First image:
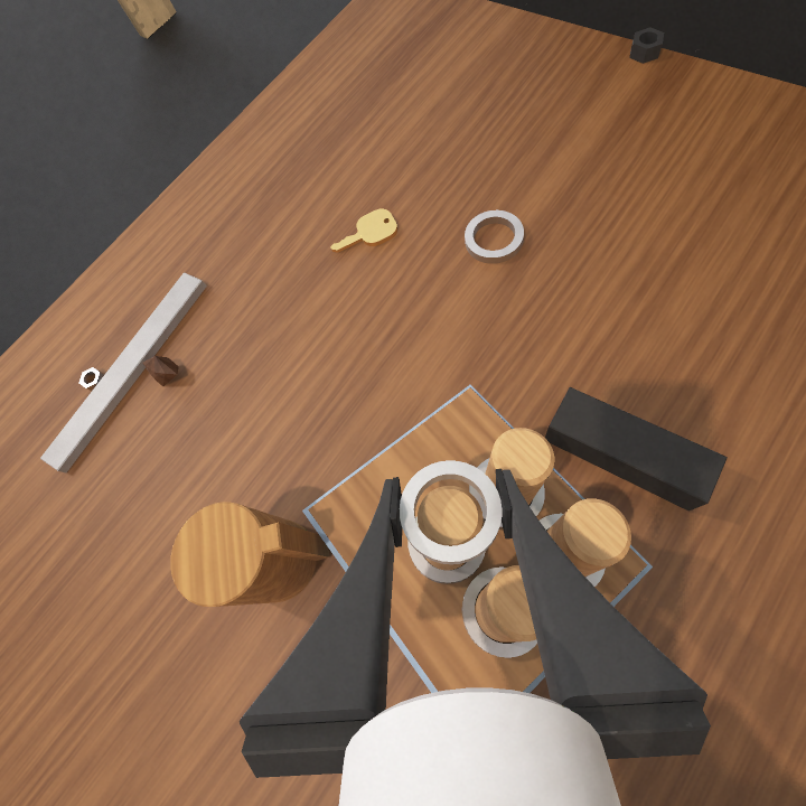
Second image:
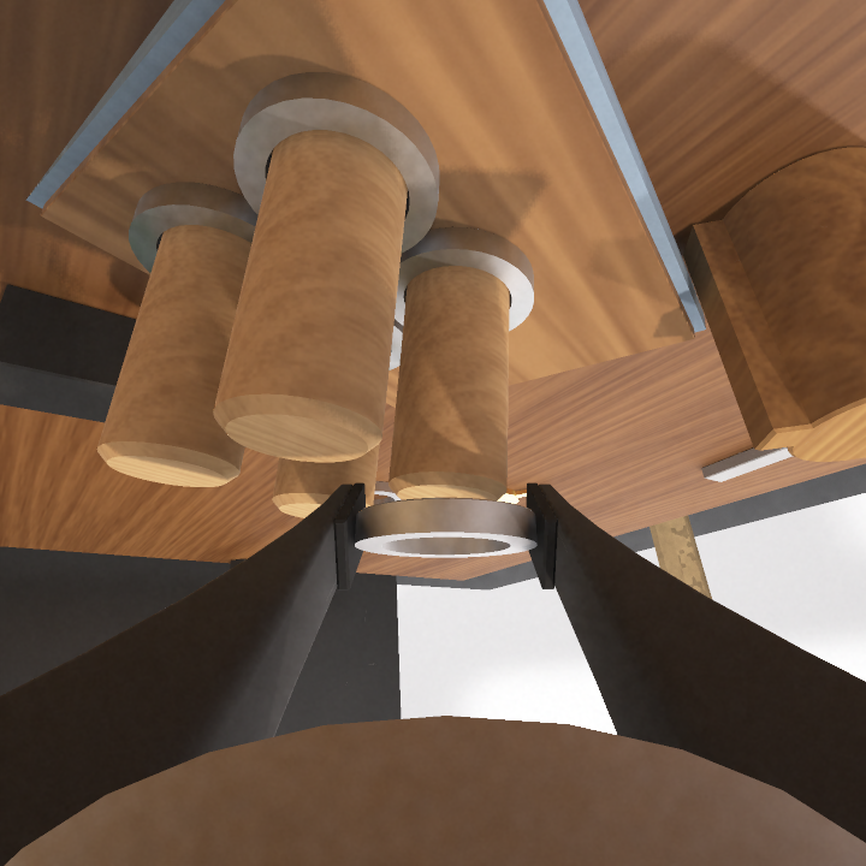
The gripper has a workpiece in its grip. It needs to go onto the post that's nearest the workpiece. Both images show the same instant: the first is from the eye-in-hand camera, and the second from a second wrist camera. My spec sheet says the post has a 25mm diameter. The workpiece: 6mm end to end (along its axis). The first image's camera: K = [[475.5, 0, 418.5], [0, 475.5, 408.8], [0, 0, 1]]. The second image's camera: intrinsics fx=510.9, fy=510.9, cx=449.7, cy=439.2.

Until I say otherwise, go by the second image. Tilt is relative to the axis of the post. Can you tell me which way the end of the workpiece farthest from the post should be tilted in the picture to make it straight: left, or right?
Left
